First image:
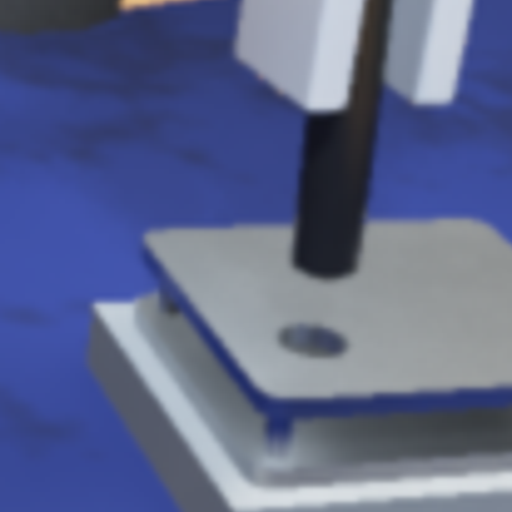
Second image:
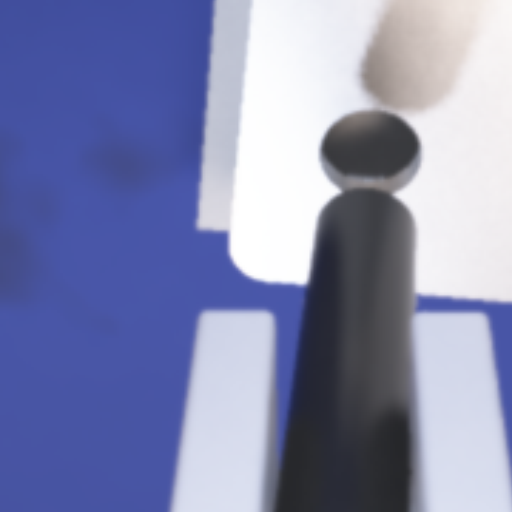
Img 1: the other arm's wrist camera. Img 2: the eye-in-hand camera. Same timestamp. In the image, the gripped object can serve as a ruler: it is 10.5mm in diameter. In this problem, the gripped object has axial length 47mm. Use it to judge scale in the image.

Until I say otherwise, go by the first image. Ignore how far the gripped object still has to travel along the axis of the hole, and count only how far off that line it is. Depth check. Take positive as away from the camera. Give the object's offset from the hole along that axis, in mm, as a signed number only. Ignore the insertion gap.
-1.0
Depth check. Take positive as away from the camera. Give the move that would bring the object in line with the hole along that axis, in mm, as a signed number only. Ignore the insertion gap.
+1.0
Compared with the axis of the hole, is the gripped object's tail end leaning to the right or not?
no
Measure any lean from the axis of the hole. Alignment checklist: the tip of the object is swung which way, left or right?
right
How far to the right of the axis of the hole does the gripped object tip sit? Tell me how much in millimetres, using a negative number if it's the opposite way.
-0.1
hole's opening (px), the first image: [312, 340]
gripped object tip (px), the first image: [324, 266]
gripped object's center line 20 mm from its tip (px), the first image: [339, 138]
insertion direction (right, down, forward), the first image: [-0.08, 0.82, 0.56]
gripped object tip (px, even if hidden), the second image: [366, 228]
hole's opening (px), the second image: [370, 154]
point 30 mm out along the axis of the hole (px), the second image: [376, 332]
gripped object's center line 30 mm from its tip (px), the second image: [348, 439]
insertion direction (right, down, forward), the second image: [0.02, -0.38, 0.92]
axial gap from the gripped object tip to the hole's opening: 12.7 mm
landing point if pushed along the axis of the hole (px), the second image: [364, 161]
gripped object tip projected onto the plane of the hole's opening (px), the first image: [311, 343]
